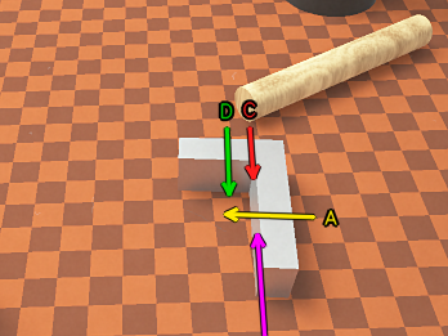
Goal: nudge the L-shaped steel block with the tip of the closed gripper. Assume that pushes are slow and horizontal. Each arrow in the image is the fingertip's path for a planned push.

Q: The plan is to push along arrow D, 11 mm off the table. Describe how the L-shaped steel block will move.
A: It slides, and turns counterclockwise by about 10° (seen from above).
